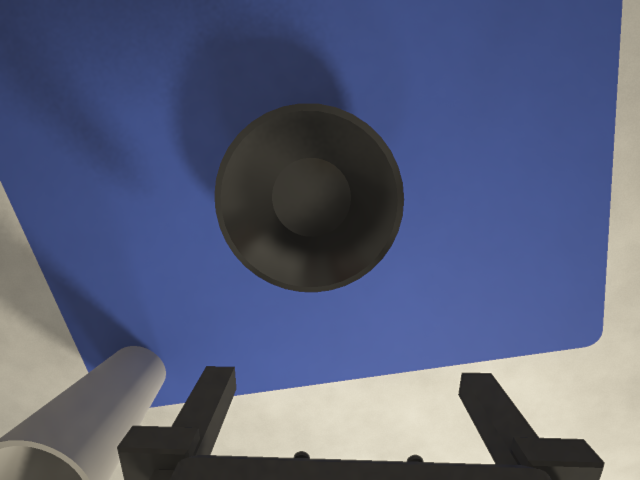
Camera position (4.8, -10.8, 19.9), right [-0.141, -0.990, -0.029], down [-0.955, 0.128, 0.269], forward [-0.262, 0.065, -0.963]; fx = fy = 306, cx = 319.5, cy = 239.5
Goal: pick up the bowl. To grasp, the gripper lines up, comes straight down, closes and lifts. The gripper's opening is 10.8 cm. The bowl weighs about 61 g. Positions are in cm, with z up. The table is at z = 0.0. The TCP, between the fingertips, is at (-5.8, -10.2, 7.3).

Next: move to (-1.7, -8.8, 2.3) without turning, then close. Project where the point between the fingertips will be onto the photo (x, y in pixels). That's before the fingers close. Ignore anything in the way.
(310, 267)

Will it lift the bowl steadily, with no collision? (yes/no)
no
